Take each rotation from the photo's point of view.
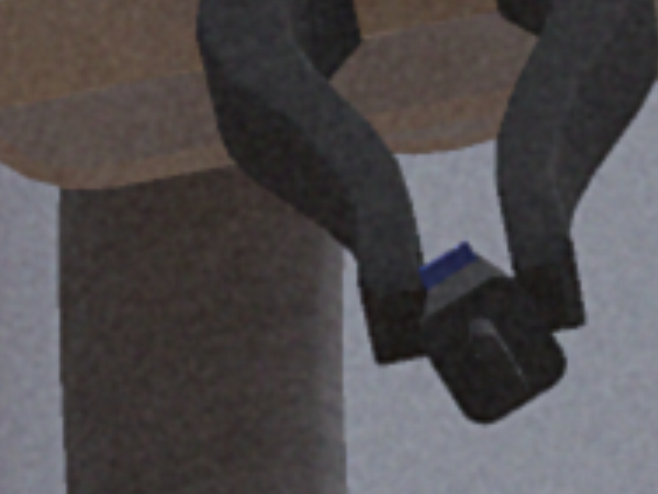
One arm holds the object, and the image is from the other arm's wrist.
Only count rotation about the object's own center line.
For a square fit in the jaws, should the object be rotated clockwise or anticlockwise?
Clockwise
